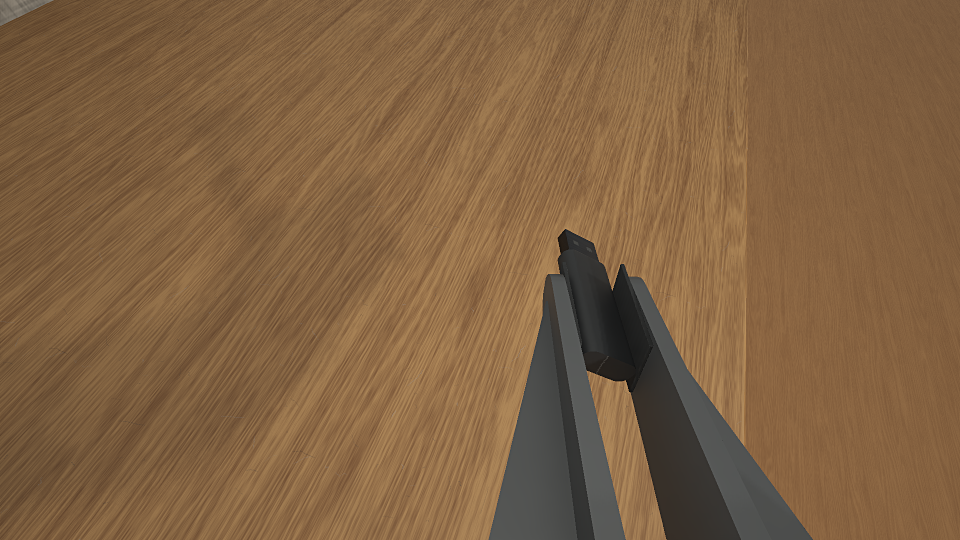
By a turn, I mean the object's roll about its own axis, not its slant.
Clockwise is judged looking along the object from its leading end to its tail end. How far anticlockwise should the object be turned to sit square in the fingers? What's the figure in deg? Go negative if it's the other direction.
-28

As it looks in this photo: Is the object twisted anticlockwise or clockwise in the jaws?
Clockwise

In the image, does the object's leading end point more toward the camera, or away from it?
Away

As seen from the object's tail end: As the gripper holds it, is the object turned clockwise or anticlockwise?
Clockwise
